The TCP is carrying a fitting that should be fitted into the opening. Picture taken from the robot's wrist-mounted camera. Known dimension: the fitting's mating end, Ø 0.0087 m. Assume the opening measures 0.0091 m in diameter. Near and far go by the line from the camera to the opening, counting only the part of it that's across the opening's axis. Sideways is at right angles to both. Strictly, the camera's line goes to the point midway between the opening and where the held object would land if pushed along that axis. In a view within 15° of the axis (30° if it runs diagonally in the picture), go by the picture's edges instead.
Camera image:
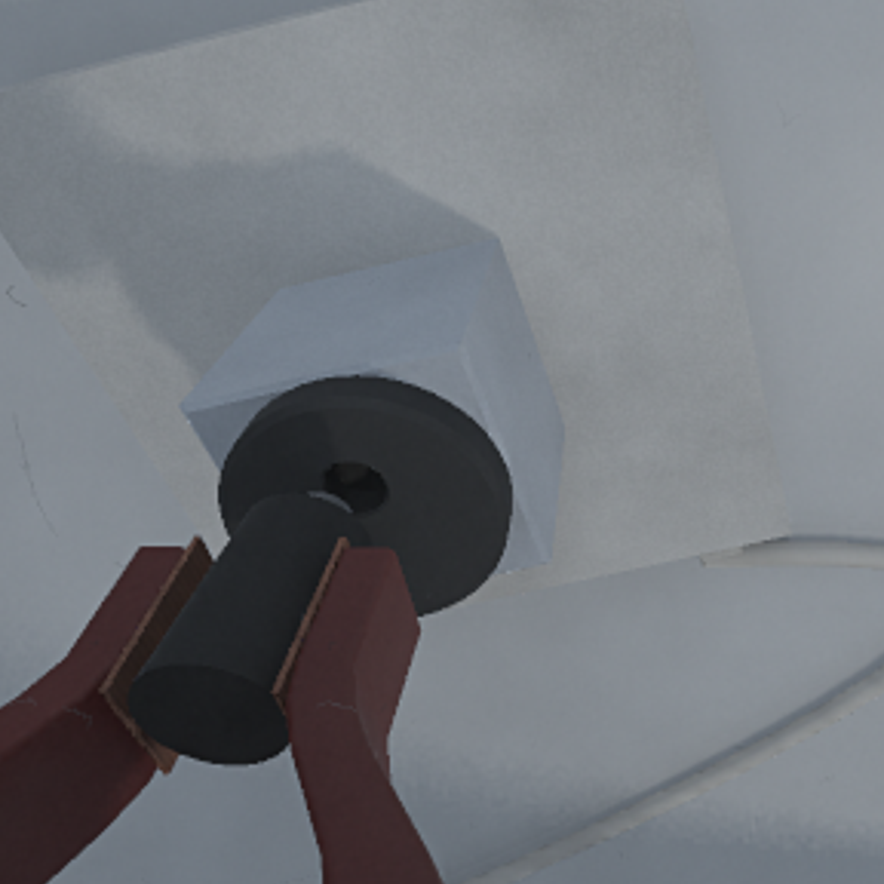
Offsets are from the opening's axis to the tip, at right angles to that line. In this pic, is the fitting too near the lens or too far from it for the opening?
Too far

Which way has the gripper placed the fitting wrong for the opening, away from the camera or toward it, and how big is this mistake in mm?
Away from the camera, 2.9 mm.

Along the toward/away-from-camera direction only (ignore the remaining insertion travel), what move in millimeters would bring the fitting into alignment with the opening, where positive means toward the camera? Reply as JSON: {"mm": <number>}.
{"mm": 2.9}

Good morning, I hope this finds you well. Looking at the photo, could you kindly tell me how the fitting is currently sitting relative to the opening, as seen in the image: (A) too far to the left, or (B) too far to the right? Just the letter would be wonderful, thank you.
A

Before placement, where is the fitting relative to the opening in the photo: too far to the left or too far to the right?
It's too far to the left.

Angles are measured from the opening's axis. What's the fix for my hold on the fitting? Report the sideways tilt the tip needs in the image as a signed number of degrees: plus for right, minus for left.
-3°

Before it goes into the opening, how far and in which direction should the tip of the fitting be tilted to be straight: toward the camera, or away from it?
5° away from the camera

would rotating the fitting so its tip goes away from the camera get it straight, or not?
yes

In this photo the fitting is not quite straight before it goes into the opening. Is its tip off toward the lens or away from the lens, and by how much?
Toward the lens, 5°
